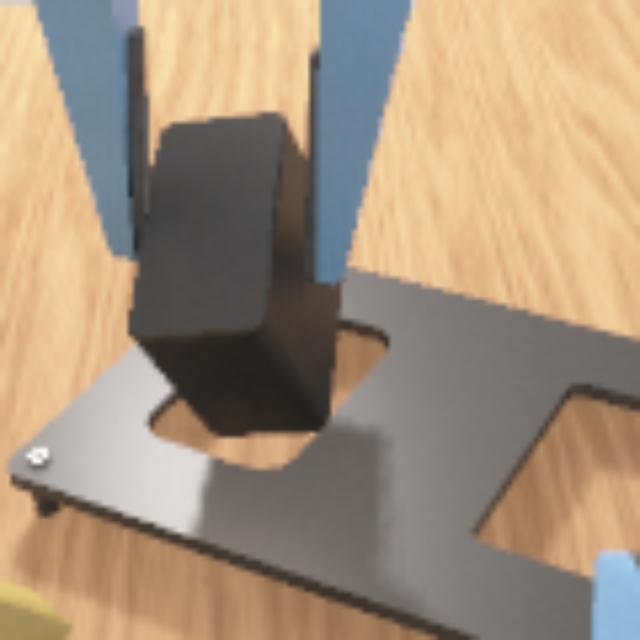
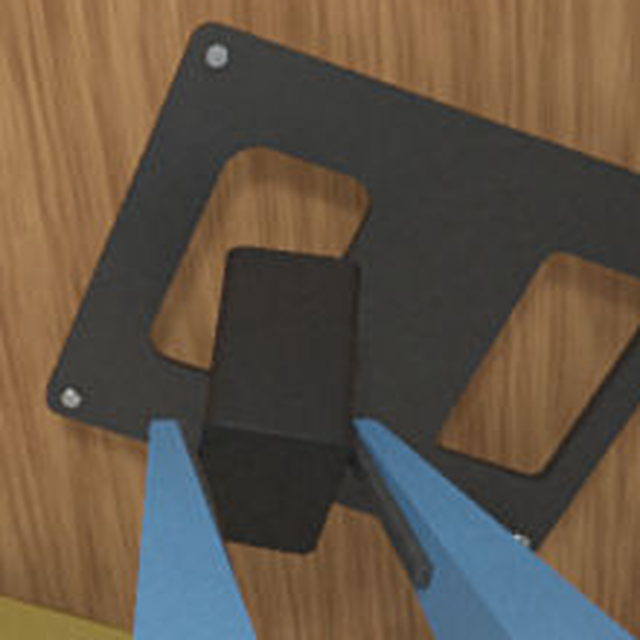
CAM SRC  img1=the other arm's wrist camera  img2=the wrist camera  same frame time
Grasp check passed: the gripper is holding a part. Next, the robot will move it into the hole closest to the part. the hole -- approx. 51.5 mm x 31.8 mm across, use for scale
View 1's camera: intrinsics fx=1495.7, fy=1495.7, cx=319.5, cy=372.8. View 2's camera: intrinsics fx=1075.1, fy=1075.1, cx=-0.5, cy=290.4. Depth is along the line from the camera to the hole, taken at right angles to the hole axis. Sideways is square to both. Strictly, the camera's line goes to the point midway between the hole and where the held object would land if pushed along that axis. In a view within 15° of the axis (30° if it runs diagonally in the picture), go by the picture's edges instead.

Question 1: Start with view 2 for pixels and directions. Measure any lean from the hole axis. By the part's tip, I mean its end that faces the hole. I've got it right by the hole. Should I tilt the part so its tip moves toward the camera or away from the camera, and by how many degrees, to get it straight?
Tip away from the camera, 22°
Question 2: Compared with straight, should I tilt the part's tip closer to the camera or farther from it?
Farther from the camera.
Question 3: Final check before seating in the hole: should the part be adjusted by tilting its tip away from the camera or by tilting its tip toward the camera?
It should be adjusted by tilting its tip 22° away from the camera.
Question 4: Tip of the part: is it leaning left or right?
Right.
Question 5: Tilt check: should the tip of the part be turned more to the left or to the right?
left
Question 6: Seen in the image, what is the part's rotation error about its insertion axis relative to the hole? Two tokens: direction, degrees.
anticlockwise 19
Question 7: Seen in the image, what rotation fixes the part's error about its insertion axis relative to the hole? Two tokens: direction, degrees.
clockwise 19
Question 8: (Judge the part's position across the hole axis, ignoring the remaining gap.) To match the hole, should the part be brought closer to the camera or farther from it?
Closer
